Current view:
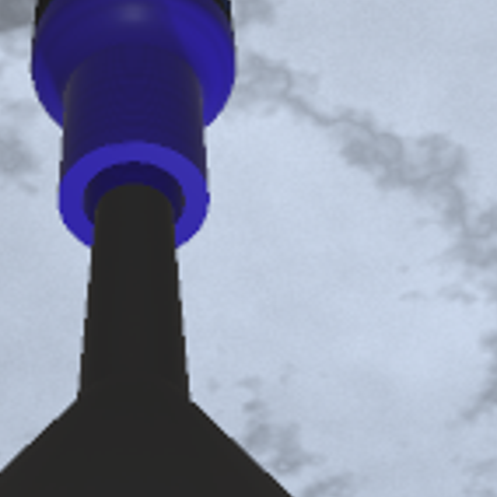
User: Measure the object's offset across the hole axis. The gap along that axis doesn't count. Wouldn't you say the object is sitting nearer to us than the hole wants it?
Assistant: Yes
